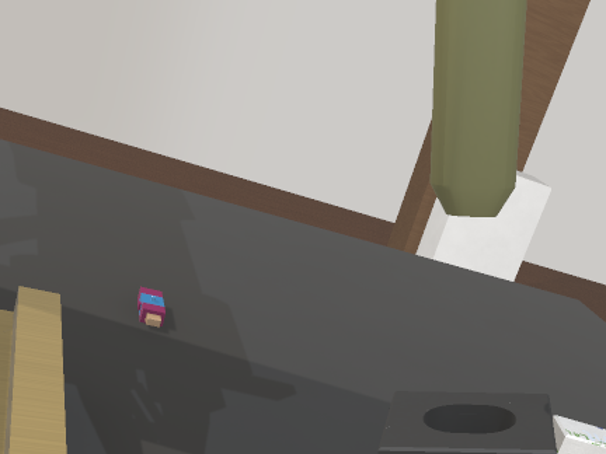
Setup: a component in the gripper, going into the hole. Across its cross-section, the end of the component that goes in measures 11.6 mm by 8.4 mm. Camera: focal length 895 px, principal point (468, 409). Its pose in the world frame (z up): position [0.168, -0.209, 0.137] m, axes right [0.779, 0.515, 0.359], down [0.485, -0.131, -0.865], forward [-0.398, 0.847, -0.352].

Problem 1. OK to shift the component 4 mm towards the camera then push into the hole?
Not yet. Tilt the component's rear end 2 deg left and 5 deg towards the camera, pivoting on its leading end. Turn it 4 deg clockwise, as seen from its rear end. Then make that move, and guide it straight in.
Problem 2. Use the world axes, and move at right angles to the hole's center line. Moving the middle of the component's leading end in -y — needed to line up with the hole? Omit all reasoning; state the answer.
yes
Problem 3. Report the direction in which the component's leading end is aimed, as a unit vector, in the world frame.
[0.30, 0.11, -0.95]
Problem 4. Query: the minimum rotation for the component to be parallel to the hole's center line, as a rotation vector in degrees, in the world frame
[6, 1, 2]
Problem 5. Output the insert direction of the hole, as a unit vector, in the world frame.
[0.28, 0.21, -0.94]
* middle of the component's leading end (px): (471, 215)
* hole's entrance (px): (469, 418)
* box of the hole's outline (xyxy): [423, 404, 516, 433]
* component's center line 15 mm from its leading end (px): (476, 99)
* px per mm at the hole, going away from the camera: 2.8
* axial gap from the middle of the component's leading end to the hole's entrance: 28 mm
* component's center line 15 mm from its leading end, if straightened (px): (472, 99)
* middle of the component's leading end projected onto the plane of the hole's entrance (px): (469, 406)
